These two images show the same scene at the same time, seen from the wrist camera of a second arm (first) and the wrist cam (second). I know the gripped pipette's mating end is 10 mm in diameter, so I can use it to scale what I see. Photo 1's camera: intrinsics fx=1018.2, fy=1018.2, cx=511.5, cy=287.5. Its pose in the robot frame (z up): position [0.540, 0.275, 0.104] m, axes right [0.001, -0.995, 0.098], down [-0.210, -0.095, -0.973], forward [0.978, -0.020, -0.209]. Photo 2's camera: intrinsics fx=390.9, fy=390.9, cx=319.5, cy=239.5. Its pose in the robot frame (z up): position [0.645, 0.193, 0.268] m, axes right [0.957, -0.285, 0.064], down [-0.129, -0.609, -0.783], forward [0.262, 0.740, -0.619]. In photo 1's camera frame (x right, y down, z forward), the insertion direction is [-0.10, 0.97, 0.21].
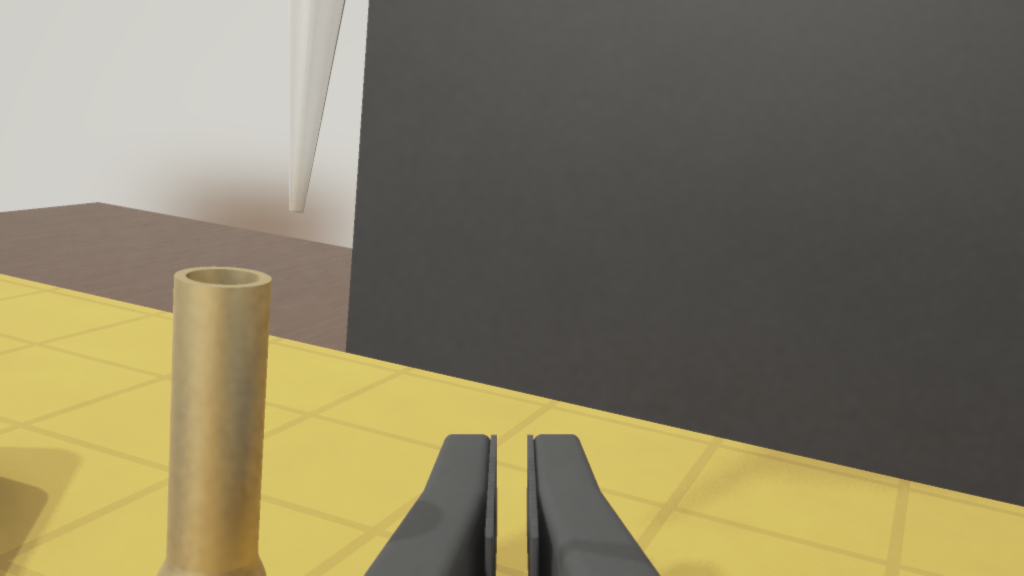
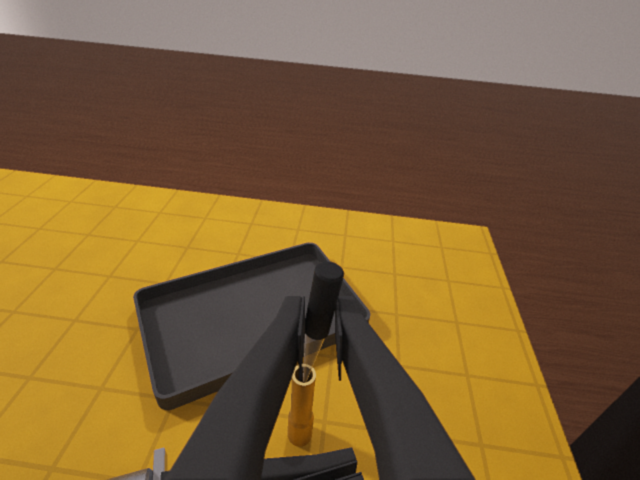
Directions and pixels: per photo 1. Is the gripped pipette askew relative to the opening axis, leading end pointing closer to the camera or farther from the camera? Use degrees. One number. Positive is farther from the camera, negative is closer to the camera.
-4

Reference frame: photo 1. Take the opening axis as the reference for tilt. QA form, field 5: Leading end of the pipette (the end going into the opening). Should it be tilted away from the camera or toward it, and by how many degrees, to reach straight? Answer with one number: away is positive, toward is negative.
4°

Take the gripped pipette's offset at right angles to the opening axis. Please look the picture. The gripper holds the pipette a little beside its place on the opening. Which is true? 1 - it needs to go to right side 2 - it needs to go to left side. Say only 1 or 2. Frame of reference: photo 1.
2

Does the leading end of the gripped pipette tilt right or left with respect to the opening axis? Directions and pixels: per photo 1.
left

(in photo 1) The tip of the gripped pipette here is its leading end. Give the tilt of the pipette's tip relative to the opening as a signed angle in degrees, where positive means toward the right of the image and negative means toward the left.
-3°

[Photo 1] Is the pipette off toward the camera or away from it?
toward

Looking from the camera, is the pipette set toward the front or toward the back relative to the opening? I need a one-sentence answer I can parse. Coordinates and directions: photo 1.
It is set toward the front.

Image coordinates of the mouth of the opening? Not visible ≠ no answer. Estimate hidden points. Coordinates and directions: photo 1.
x=223, y=276

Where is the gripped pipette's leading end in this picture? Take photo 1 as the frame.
x=296, y=211

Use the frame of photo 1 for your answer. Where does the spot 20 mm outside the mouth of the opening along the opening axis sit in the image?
x=229, y=137

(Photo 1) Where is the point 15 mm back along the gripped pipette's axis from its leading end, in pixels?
x=306, y=103

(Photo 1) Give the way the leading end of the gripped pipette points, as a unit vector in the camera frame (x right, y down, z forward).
[-0.13, 0.98, 0.13]

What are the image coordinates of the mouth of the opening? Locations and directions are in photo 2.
x=303, y=374

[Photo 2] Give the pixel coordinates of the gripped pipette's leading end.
x=304, y=381

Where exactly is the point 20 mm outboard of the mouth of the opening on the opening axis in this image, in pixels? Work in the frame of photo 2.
x=305, y=353

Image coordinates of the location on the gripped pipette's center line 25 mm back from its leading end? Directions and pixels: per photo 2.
x=311, y=352

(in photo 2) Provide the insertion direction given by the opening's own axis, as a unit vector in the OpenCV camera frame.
[-0.06, 0.78, 0.62]

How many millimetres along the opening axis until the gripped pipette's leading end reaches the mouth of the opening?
11 mm

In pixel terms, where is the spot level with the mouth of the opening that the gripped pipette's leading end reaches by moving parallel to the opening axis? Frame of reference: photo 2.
x=303, y=392

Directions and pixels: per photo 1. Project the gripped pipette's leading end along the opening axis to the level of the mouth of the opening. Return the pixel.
x=292, y=287
